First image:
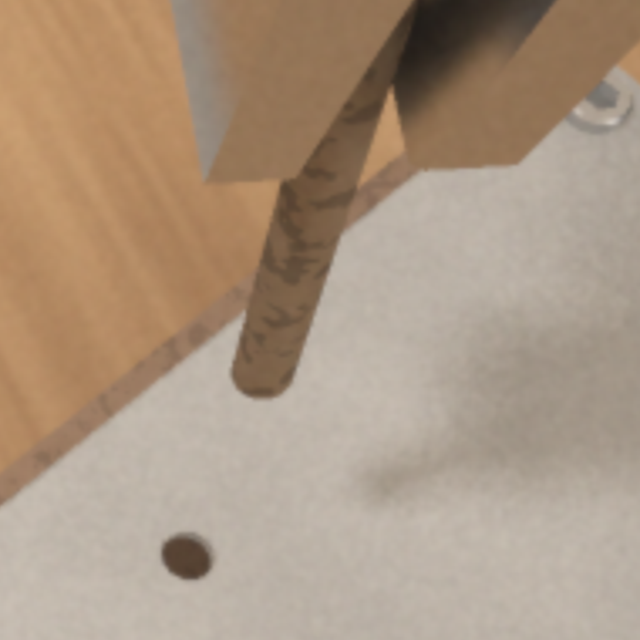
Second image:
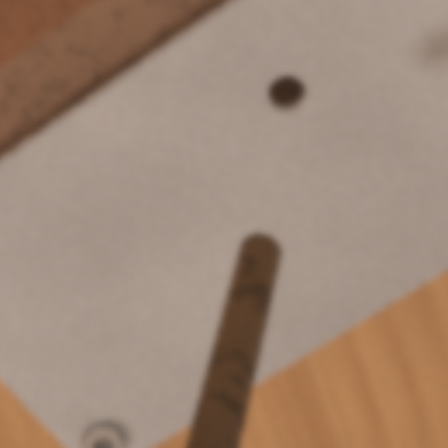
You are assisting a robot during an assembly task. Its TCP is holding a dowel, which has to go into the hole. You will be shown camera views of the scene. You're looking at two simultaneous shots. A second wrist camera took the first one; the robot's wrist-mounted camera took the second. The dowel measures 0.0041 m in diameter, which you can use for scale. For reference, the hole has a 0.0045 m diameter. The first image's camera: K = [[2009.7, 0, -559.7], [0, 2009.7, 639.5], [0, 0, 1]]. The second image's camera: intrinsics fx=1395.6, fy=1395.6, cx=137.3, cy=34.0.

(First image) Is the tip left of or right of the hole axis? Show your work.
Tip at (262, 373), hole at (189, 554)
Gap along the axis ≈ 36.0 mm
Pushed straight in, it lands at (126, 559)
Its miss has a component of 63.5 px left
Scale that way ≈ 11.66 px/mm
Offset = 63.5 / 11.66 = 5.4 mm
So: left
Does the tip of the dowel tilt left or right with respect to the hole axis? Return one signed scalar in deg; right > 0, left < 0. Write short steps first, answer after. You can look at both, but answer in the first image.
Tip at (262, 373)
30 mm back along its center line: (332, 140)
If it were straight, that would be at (437, 131)
The difference has a component of 102.1 px left
At about 18.12 px/mm, that's 102.1 / 18.12 = 5.6 mm
Its rear end leans asin(5.6 / 30) = 11° that way, so its tip points right
So: 11
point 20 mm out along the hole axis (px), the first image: (265, 460)
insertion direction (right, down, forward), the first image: [0.06, 0.33, 0.94]
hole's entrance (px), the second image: (287, 93)
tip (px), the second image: (260, 251)
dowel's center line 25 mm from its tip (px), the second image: (222, 408)
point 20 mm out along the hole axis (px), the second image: (301, 171)
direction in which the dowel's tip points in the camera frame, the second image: [0.21, -0.37, 0.90]
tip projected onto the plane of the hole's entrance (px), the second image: (242, 95)
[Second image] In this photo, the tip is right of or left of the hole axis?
left
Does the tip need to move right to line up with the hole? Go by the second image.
yes
